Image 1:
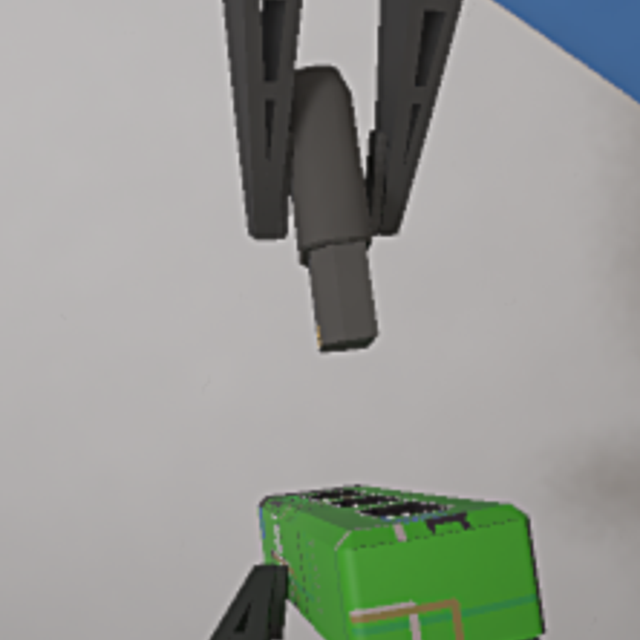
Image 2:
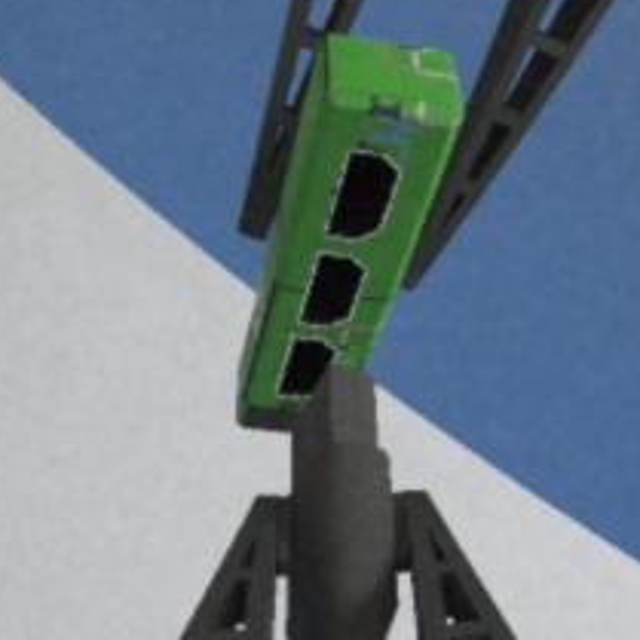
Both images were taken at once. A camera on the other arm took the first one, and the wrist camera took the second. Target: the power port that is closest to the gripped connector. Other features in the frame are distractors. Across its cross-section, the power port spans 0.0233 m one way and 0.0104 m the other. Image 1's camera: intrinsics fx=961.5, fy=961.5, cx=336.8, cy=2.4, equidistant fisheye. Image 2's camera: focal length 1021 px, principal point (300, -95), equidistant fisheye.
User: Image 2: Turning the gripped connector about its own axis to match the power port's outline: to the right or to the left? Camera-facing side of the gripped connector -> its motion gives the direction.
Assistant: left

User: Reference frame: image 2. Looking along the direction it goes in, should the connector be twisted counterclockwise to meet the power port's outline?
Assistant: Yes.

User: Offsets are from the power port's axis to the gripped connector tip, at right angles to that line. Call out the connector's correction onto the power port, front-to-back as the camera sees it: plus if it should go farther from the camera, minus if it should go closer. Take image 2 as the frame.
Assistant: +2.1 mm

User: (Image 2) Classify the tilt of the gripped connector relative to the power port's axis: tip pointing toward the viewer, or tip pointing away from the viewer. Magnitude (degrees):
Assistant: 0°
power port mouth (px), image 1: (362, 501)
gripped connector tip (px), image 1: (346, 346)
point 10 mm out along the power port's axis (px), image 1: (355, 449)
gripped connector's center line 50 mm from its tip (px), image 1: (314, 97)
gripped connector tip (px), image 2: (335, 399)
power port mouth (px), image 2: (333, 292)
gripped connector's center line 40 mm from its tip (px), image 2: (339, 586)
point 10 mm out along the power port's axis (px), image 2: (334, 328)
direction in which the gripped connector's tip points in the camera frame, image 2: [0.00, -0.46, 0.89]
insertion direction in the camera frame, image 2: [0.00, -0.46, 0.89]
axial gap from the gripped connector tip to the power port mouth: 29.6 mm
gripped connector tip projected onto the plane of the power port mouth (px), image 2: (332, 285)
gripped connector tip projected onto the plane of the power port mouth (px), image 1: (367, 501)
